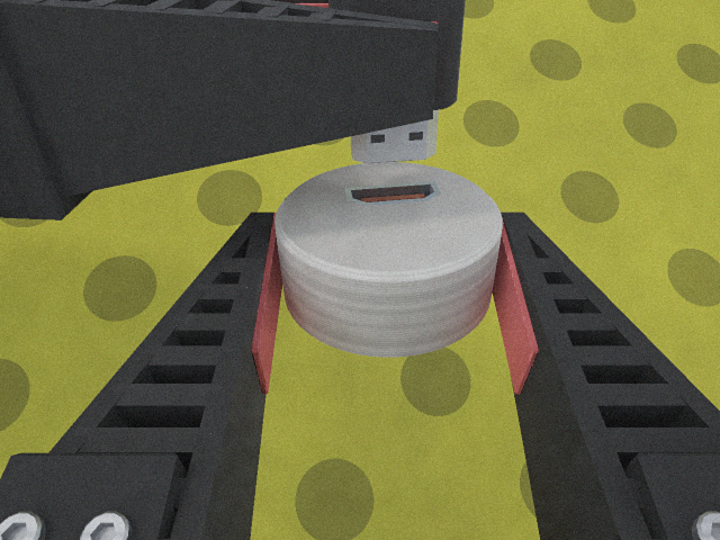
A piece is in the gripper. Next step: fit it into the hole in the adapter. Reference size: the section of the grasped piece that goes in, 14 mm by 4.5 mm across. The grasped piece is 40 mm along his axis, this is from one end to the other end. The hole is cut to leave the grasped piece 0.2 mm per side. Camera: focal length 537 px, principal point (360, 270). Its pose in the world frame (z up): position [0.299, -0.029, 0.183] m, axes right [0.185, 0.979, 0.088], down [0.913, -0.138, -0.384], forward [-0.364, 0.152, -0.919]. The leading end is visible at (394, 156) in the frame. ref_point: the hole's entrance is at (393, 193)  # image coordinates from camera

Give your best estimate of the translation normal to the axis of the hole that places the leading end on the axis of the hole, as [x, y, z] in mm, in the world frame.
[-0.1, 0.0, -0.1]

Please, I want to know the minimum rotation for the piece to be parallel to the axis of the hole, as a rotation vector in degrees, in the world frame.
[0, 0, 0]

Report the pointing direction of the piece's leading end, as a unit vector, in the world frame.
[0.53, 0.00, -0.85]

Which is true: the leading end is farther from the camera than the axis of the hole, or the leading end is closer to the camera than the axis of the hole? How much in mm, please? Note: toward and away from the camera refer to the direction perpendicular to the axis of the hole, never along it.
0 mm
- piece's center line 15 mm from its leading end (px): (395, 63)
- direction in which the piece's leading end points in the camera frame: [0.02, 0.81, 0.59]
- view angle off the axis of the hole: 62 degrees
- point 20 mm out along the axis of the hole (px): (395, 77)

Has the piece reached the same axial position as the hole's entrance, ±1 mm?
no
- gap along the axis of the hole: 7 mm
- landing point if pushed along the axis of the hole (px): (393, 194)
